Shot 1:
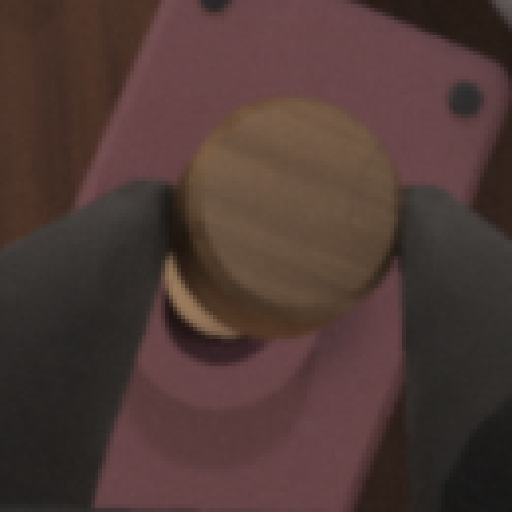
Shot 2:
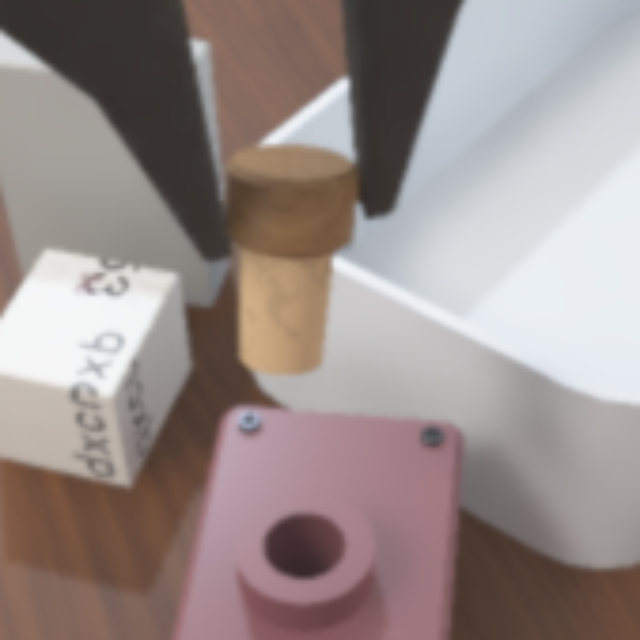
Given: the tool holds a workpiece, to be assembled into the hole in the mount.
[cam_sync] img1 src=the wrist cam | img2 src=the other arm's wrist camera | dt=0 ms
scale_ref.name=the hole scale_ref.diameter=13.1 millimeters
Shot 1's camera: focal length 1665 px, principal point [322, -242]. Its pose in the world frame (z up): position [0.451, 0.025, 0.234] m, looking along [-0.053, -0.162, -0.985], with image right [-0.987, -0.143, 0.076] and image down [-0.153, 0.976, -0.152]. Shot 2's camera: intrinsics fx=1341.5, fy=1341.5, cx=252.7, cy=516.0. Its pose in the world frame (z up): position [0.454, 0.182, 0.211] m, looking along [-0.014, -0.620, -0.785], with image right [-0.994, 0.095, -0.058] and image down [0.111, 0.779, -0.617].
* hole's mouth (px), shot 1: [221, 304]
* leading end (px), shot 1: [227, 270]
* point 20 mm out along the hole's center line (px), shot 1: [225, 339]
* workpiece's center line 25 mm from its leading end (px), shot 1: [290, 211]
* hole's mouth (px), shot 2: [304, 545]
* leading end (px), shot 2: [281, 358]
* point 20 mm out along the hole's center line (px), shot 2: [300, 462]
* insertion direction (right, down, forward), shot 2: [0.06, 0.62, 0.78]
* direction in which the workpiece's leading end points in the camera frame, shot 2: [-0.04, 0.85, 0.52]
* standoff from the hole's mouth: 33.2 mm
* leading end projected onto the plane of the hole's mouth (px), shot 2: [290, 504]
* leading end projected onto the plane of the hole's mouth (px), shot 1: [221, 225]

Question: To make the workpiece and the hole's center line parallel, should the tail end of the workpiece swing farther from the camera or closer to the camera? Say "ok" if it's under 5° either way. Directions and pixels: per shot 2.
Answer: closer

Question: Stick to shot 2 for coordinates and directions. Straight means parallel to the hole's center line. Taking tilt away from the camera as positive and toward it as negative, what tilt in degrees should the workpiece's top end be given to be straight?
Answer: -20°

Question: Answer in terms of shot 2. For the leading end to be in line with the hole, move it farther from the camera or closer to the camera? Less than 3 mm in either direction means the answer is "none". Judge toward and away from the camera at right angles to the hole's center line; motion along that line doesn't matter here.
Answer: closer

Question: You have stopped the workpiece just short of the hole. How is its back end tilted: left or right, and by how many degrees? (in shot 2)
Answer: Right, 6°
